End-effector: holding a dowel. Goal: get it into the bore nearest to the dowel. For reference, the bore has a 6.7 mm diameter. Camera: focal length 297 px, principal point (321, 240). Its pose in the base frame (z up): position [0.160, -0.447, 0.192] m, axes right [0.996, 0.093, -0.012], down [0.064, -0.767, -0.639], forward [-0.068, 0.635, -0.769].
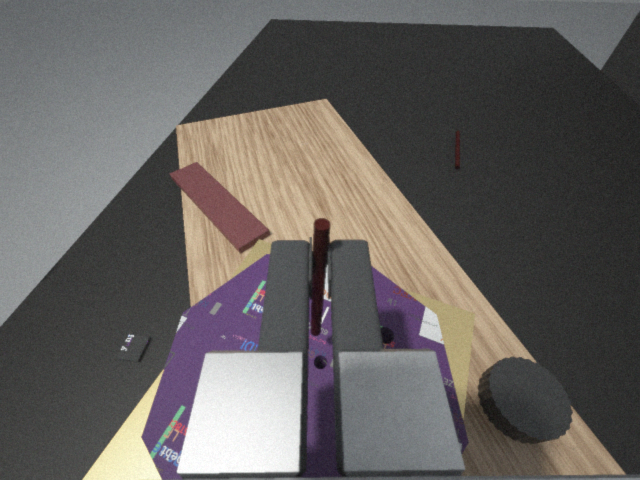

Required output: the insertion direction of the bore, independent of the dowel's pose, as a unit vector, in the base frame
[0.00, 0.00, -1.00]

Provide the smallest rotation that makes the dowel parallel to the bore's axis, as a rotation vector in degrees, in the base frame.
[2, -3, 0]

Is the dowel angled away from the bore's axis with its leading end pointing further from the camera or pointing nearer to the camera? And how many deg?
Nearer, 1 deg

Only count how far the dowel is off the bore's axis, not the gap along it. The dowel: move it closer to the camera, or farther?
Closer

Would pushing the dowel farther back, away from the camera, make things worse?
Yes

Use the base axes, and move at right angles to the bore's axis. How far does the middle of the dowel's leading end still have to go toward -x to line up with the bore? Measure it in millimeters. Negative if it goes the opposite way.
-2.6

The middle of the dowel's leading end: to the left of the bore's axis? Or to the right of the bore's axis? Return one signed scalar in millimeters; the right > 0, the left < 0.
-1.5

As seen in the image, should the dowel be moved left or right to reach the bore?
Right

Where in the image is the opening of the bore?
(320, 362)

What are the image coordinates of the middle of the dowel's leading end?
(315, 331)

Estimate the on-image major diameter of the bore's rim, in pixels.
14 px

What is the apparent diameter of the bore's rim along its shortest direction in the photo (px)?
13 px

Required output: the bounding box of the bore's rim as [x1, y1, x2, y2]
[313, 355, 327, 369]

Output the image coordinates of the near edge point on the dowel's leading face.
(315, 336)

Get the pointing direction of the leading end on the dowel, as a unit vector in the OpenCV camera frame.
[-0.04, 0.66, 0.75]

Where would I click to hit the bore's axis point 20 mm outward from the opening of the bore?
(319, 347)

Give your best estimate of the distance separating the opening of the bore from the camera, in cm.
15.9 cm

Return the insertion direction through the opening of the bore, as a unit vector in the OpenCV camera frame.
[0.01, 0.64, 0.77]

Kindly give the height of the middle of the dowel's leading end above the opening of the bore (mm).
20.6 mm

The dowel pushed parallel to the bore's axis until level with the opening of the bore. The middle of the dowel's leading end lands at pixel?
(316, 347)
